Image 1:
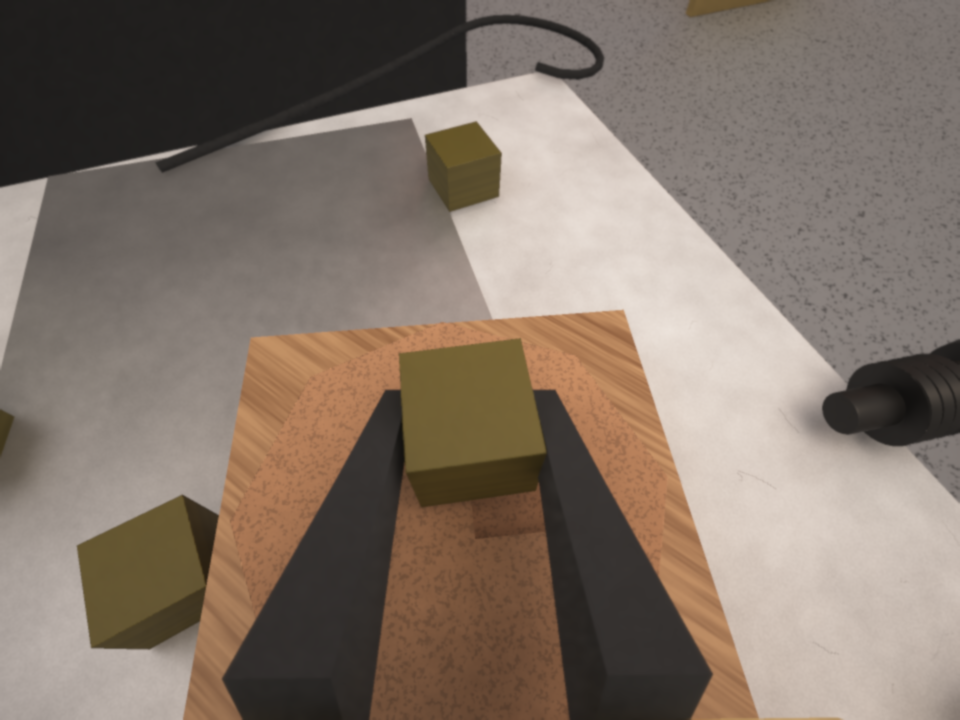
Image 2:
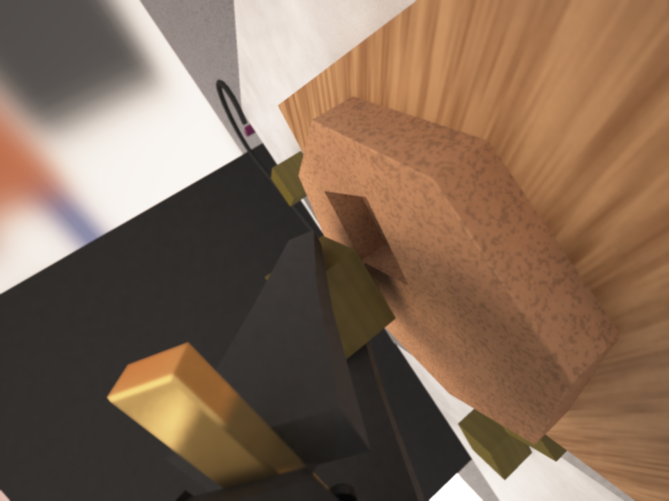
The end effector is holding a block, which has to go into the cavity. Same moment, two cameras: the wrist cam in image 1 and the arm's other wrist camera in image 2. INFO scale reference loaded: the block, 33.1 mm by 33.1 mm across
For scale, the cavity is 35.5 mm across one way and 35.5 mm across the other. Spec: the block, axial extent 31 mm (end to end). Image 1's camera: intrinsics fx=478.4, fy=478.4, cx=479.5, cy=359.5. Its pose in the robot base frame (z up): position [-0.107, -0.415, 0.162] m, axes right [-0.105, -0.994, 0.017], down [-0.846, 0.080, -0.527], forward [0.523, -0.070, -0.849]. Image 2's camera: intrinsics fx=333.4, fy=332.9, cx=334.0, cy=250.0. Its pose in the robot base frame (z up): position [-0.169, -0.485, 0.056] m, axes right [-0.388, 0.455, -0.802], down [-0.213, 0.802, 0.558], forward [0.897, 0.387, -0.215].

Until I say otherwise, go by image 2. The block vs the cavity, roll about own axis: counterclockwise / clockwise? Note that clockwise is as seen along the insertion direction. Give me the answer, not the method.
Counterclockwise
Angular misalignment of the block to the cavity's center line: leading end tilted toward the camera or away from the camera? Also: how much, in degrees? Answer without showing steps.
Toward, 1°
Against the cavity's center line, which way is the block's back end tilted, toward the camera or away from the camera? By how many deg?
Away, 1°
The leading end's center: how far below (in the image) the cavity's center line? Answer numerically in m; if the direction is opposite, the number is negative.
0.0110
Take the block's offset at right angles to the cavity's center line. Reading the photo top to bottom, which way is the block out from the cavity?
Toward the bottom
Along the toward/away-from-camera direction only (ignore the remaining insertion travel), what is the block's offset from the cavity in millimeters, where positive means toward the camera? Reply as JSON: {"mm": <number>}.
{"mm": -14.5}
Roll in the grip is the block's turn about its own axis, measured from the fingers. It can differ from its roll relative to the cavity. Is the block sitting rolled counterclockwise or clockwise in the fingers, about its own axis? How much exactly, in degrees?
Counterclockwise, 8°
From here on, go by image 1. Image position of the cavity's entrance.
(526,473)
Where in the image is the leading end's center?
(471,445)
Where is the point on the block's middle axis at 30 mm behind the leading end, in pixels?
(468,400)
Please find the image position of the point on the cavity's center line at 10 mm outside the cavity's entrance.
(529,462)
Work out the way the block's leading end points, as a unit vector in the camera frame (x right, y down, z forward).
[0.01, 0.53, 0.85]
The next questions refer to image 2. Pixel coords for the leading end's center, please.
(357,274)
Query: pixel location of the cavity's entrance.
(363,234)
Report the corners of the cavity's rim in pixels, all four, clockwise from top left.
(323,190), (365,197), (408,285), (361,261)
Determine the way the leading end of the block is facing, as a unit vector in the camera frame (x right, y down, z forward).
[0.79, -0.58, 0.20]
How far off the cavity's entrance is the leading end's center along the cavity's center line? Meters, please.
0.0072 m
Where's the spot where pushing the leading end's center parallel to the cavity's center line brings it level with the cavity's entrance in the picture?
(370,264)
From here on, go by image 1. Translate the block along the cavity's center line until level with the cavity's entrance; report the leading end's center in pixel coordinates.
(471,454)
